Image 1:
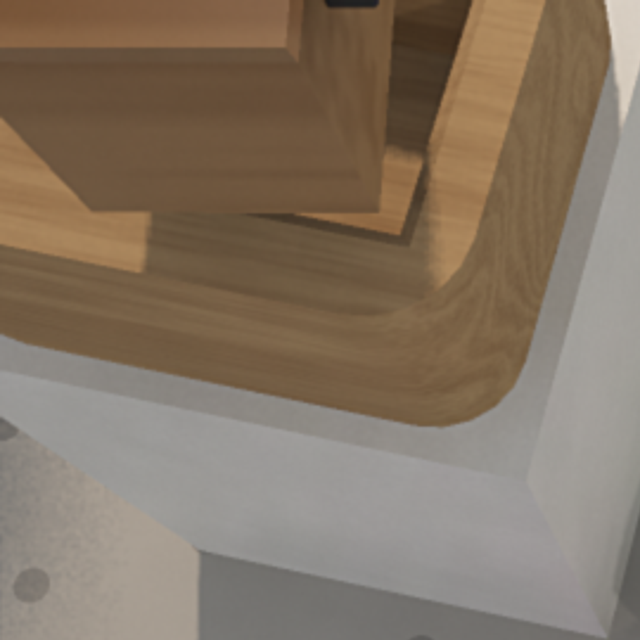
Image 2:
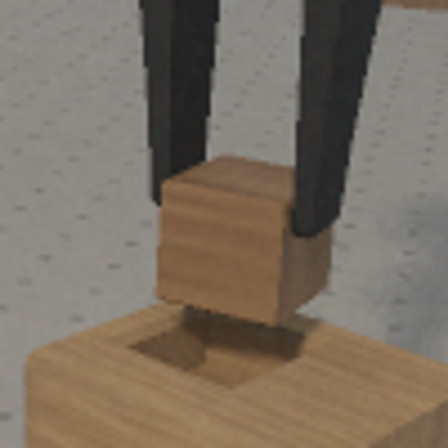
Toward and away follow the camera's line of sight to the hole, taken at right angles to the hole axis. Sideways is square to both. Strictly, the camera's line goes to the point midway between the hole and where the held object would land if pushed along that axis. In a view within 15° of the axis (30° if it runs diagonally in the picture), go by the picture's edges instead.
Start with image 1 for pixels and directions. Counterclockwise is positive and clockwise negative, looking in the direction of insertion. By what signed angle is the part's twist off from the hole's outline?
+12°

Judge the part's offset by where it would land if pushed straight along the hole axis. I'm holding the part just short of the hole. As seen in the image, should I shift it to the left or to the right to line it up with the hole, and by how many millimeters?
To the right, 5 mm

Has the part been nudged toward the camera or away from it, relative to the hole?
Toward it
